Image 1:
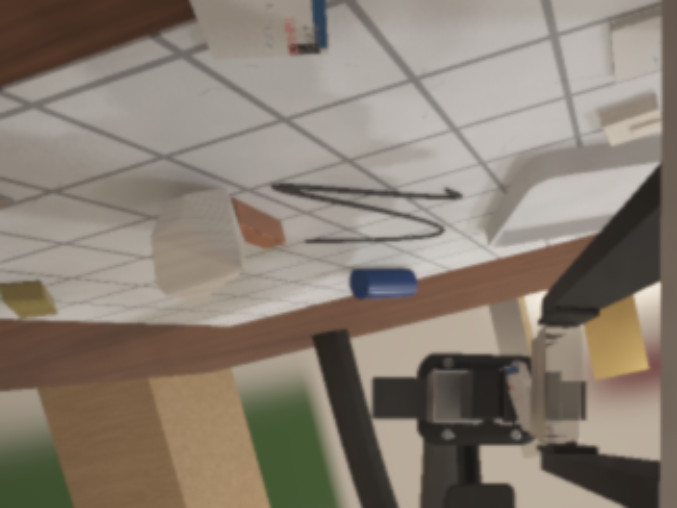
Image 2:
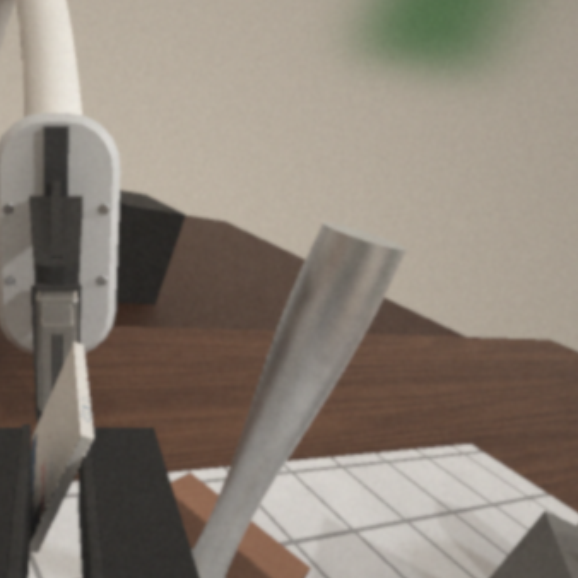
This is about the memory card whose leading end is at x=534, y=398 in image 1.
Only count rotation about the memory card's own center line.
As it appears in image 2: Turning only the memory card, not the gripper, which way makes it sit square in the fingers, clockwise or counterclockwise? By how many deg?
counterclockwise, 20.9°
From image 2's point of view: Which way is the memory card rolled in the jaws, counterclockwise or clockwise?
clockwise
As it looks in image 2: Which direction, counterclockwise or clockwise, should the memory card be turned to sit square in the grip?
counterclockwise
